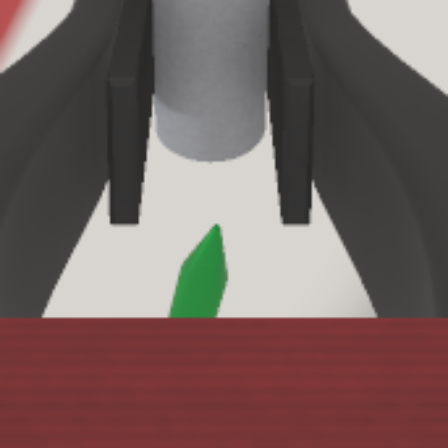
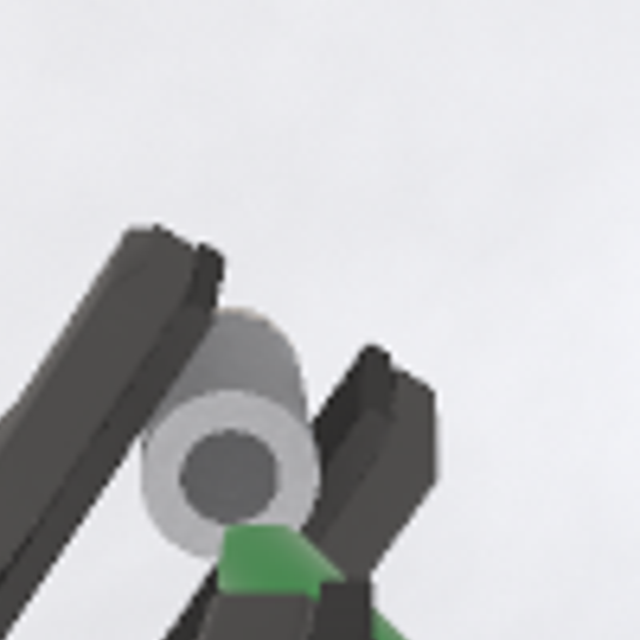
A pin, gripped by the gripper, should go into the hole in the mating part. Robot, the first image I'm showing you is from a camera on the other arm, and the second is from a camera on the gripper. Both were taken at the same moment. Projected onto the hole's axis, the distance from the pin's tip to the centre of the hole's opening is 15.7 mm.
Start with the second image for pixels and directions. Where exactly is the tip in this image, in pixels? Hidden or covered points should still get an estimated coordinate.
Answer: [230, 532]
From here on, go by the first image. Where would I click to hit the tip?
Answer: [217, 227]
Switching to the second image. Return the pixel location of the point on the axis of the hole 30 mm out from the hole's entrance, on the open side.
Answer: [238, 631]
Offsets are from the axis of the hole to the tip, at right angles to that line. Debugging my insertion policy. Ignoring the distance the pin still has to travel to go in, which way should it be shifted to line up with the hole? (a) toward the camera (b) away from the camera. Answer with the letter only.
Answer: b
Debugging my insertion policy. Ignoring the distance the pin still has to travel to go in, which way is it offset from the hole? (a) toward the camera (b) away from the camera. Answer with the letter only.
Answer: a
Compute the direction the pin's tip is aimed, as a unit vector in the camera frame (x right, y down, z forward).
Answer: [-0.35, -0.18, 0.92]
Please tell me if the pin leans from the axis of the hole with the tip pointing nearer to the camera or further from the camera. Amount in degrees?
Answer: Further, 1°
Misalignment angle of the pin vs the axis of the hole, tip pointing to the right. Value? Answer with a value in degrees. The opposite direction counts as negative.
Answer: -13
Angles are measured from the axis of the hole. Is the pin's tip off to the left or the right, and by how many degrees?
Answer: The left, 13°
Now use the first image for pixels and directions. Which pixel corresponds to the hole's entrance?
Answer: [210, 124]
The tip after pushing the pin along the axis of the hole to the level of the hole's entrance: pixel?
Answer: [217, 118]
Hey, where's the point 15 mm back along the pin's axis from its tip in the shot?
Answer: [195, 304]
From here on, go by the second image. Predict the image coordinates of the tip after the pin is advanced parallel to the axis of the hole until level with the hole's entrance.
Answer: [227, 460]
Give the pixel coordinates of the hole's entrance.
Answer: [229, 477]
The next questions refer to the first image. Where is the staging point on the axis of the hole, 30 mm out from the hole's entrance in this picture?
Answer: [209, 323]
